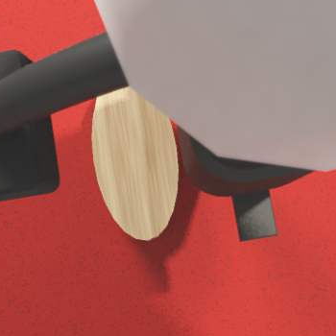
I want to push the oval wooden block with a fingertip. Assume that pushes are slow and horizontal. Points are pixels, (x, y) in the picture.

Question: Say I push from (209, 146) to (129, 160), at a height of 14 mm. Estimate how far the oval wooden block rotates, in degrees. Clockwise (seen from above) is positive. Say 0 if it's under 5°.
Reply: 0
